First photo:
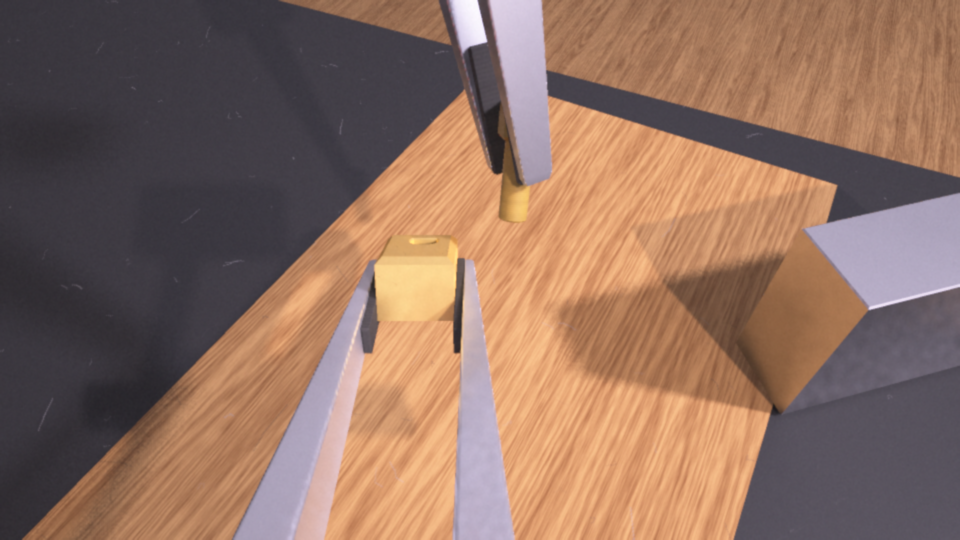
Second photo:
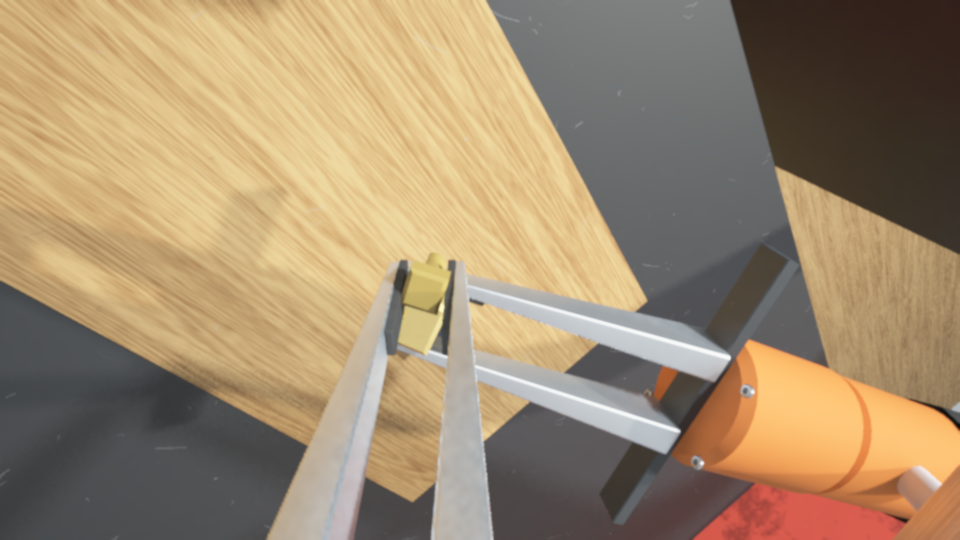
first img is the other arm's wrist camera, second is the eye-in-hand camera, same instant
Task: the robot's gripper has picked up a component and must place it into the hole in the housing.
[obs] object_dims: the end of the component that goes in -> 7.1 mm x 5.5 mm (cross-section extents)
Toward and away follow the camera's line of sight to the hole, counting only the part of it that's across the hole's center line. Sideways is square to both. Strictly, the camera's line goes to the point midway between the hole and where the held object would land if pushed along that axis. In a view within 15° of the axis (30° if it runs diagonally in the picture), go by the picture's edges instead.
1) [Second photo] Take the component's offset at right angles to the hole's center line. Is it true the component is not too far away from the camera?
Yes
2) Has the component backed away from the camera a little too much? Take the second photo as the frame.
No
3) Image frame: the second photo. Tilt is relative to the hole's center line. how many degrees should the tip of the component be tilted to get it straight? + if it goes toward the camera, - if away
+5°
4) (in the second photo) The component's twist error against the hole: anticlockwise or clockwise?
The twist error is anticlockwise.
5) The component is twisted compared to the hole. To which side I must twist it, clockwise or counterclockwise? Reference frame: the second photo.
Clockwise
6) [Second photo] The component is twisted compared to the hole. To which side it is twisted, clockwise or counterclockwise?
Counterclockwise
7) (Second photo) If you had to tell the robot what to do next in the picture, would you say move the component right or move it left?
I'd say move it left.
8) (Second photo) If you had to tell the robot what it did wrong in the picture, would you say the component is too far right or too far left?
I'd say it's too far right.
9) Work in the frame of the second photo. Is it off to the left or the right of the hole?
right
